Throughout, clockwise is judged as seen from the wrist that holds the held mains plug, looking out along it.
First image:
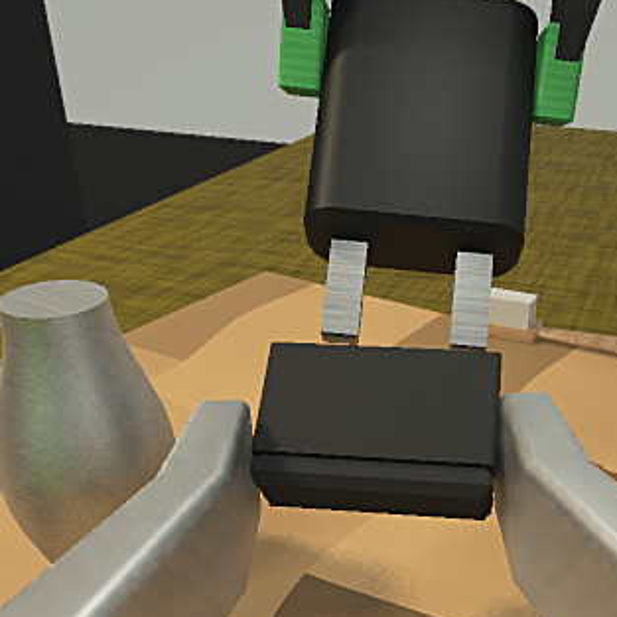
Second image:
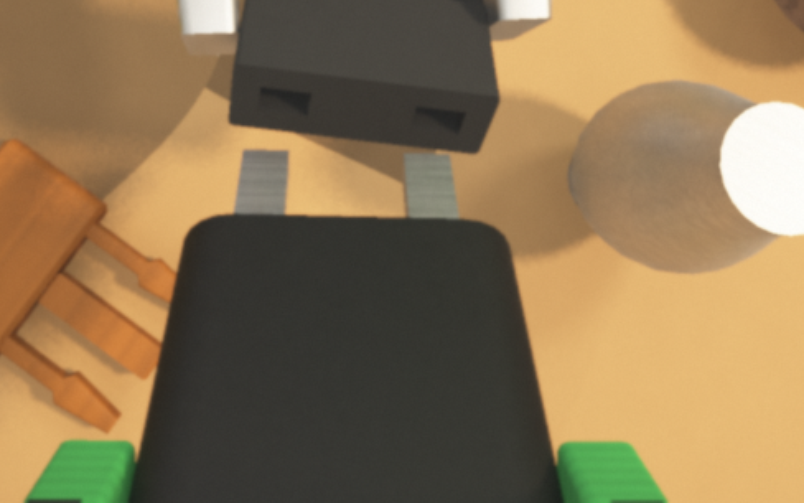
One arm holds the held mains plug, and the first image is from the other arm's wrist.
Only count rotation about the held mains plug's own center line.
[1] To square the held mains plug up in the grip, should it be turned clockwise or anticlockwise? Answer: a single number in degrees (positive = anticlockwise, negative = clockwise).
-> 2
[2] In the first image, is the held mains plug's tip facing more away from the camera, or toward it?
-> Toward
